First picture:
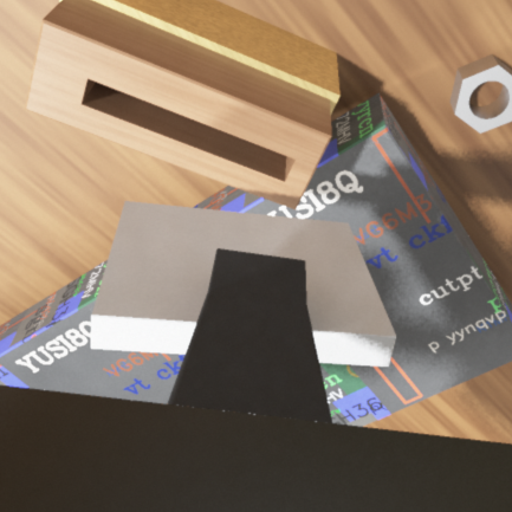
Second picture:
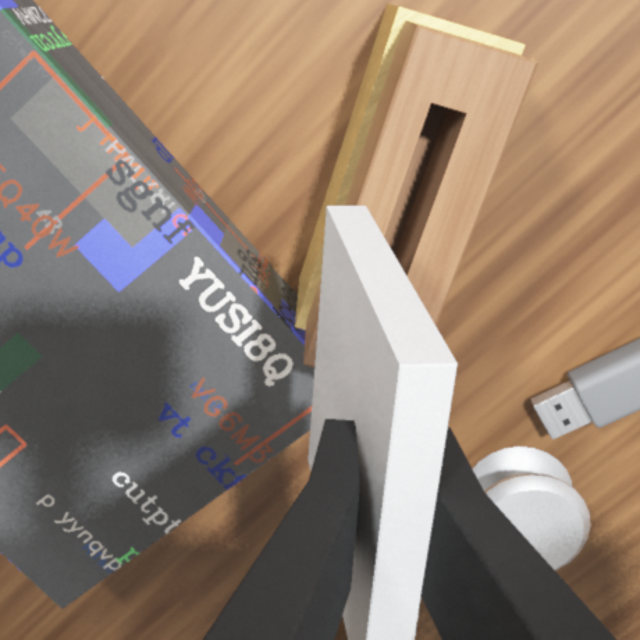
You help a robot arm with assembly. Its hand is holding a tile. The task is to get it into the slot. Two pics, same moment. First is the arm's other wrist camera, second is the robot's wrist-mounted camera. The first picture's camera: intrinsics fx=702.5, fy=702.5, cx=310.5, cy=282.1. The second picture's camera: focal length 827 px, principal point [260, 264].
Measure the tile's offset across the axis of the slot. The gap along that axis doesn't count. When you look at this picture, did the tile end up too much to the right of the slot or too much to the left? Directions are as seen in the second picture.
left

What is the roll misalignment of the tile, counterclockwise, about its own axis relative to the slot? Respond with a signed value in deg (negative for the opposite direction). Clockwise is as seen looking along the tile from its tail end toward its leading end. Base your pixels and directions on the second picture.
+14

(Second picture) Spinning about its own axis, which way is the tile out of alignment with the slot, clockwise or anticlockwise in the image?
It's out anticlockwise.

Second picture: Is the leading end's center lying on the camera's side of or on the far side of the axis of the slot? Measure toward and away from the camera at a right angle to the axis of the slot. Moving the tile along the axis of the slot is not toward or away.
Far side

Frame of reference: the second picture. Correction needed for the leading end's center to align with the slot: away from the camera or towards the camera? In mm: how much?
Towards, 12 mm

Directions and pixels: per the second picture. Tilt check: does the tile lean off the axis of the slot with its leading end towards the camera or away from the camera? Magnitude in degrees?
Towards, 8°

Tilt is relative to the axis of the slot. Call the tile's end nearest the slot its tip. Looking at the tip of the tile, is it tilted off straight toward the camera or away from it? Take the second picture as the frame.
Toward

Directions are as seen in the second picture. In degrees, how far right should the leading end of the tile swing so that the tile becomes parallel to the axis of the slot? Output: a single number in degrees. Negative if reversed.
+8

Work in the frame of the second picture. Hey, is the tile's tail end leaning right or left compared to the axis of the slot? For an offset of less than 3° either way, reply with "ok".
Right

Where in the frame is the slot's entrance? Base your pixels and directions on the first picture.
[191, 132]

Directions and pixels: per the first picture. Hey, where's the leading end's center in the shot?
[238, 224]

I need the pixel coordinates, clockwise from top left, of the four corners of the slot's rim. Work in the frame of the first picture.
[87, 78], [295, 159], [285, 182], [81, 104]

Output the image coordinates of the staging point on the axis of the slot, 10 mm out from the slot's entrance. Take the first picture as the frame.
[185, 151]

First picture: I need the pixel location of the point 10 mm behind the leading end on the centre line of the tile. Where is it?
[239, 242]

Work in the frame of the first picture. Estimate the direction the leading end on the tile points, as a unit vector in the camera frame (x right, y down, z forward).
[-0.12, -0.47, 0.87]

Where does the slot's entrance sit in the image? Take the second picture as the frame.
[402, 237]

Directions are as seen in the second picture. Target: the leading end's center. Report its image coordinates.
[334, 341]

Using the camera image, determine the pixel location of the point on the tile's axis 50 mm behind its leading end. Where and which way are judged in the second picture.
[402, 539]

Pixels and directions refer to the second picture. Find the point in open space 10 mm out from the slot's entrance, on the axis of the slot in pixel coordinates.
[407, 253]

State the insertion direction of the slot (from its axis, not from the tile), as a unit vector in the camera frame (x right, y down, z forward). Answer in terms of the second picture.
[0.07, -0.32, 0.95]

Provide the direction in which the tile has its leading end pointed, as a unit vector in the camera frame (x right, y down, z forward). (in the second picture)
[-0.09, -0.41, 0.91]

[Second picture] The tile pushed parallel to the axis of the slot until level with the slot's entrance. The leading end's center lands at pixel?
[333, 303]

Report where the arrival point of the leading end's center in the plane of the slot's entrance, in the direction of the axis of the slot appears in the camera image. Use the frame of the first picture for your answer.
[244, 185]

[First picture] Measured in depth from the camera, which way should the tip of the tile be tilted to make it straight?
Toward the camera

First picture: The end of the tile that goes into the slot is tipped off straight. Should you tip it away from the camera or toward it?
toward
